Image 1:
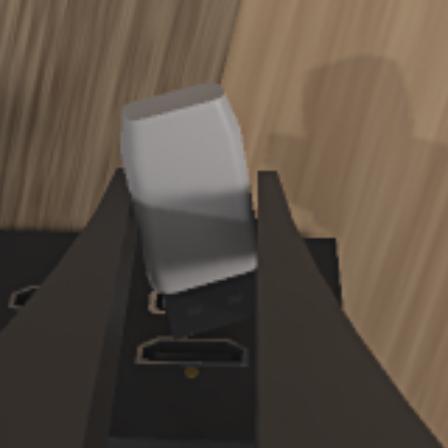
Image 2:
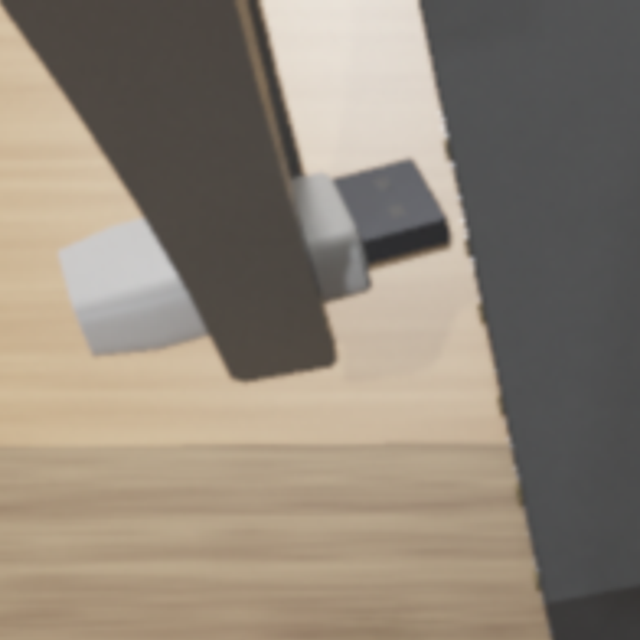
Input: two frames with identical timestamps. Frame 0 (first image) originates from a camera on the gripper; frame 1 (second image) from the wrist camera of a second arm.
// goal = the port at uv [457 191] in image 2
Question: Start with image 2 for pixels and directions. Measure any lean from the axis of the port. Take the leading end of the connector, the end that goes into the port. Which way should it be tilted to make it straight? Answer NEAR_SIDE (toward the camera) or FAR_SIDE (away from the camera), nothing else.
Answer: NEAR_SIDE
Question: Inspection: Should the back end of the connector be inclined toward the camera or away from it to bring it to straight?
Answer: The back end should be inclined 8.0° away from the camera.
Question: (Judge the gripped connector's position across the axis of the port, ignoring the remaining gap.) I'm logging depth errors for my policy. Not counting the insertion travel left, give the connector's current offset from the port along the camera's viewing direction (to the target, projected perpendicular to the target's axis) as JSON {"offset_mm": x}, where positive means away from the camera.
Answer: {"offset_mm": 5.5}
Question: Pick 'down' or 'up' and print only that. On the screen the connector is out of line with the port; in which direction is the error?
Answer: down
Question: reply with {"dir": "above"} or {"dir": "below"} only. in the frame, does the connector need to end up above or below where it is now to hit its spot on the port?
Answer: {"dir": "above"}
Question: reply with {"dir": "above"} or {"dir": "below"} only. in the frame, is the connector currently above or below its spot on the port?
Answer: {"dir": "below"}
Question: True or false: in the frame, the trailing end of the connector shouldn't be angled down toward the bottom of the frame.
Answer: True
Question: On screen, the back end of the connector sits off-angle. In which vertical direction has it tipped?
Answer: Down
